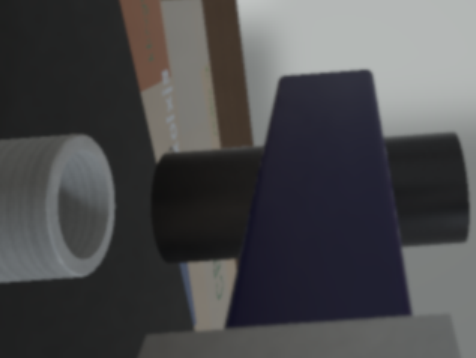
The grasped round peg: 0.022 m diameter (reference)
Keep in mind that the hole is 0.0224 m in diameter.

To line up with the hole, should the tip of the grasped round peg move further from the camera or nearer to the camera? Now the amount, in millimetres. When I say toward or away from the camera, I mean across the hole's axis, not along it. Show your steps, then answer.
Tip at (170, 207), hole at (85, 203)
Gap along the axis ≈ 18.9 mm
Pushed straight in, it lands at (77, 214)
Its miss has a component of 8.5 px nearer to the camera
Scale that way ≈ 2.36 px/mm
Offset = 8.5 / 2.36 = 3.6 mm
=> further, 3.6 mm
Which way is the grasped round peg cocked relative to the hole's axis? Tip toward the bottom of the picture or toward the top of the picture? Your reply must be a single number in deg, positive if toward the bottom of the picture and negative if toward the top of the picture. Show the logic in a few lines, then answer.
Tip at (170, 207)
50 mm back along its center line: (420, 189)
If it were straight, that would be at (420, 189)
The difference has a component of 0.0 px toward the top of the picture
At about 5.08 px/mm, that's 0.0 / 5.08 = 0.0 mm
Its tail end leans asin(0.0 / 50) = 0° that way
=> 0
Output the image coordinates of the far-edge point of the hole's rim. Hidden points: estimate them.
(109, 202)
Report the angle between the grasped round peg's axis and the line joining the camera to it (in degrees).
72°
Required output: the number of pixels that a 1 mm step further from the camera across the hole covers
2.3
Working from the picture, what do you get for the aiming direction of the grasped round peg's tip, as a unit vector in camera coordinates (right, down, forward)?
[-1.00, 0.08, 0.02]
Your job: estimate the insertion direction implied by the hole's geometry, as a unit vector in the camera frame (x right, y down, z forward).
[-1.00, 0.08, 0.02]
